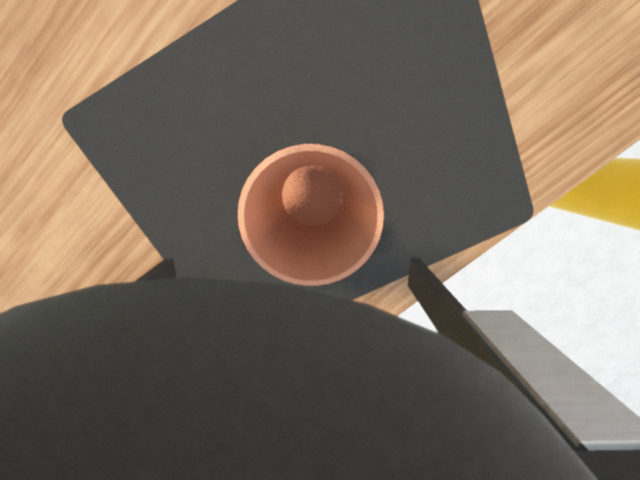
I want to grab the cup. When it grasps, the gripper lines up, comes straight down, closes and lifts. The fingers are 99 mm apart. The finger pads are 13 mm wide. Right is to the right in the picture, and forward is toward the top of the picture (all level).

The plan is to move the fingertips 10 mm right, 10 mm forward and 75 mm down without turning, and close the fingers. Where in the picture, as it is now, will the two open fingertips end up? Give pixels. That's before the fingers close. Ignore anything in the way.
[242, 209] and [390, 209]

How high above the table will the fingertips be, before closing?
64 mm

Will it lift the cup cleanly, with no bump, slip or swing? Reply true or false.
true

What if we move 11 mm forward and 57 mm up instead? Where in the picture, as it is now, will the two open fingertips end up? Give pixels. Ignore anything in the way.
[44, 338] and [493, 334]

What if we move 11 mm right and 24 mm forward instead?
[194, 217] and [442, 216]

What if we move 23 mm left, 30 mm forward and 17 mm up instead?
[69, 211] and [366, 210]

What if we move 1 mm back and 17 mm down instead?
[193, 259] and [397, 258]
